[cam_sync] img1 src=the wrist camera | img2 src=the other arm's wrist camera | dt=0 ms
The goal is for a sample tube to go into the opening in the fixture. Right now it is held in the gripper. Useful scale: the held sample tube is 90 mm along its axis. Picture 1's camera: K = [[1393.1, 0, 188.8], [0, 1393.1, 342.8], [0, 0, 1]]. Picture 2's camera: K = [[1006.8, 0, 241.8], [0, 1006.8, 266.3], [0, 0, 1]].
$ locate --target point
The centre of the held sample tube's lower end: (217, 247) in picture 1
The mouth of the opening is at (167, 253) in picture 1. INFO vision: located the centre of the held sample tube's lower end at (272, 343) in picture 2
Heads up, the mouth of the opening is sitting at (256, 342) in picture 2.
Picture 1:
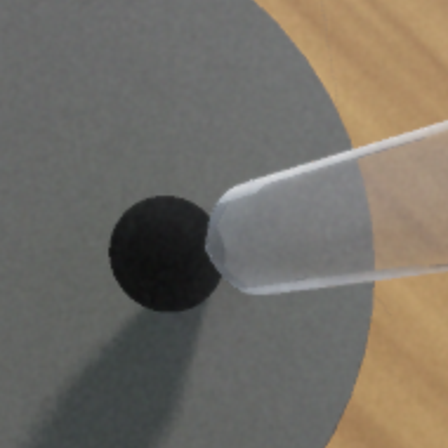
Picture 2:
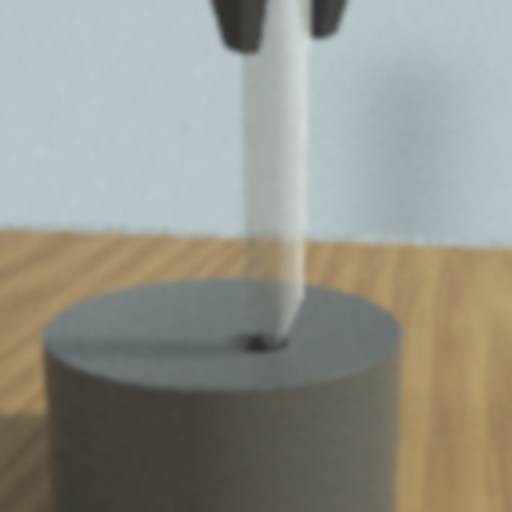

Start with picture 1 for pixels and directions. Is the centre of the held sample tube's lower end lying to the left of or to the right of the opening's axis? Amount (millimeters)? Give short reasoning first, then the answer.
Leading end at (217, 247), opening at (167, 253)
Gap along the axis ≈ 1.3 mm
Pushed straight in, it lands at (214, 249)
Its miss has a component of 47.2 px to the right
Scale that way ≈ 8.63 px/mm
Offset = 47.2 / 8.63 = 5.5 mm
Answer: Right, 5.5 mm
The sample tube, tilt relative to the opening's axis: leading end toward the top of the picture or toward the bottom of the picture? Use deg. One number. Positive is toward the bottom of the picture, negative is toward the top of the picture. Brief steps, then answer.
Leading end at (217, 247)
30 mm back along its center line: (350, 218)
If it were straight, that would be at (300, 183)
The difference has a component of 30.5 px toward the bottom of the picture
At about 10.63 px/mm, that's 30.5 / 10.63 = 2.9 mm
Its tail end leans asin(2.9 / 30) = 6° that way, so its leading end points toward the top of the picture
Answer: -6
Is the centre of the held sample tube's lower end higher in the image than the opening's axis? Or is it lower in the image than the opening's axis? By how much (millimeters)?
Higher, 0.8 mm
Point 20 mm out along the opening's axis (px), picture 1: (212, 215)
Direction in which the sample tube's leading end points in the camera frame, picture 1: [-0.39, 0.02, 0.92]
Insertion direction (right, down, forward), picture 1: [-0.23, 0.13, 0.96]
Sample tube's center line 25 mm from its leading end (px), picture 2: (273, 232)
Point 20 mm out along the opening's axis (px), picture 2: (255, 250)
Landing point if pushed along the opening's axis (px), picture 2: (272, 349)
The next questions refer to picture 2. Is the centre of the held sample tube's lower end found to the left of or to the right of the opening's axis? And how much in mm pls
Right, 3.4 mm
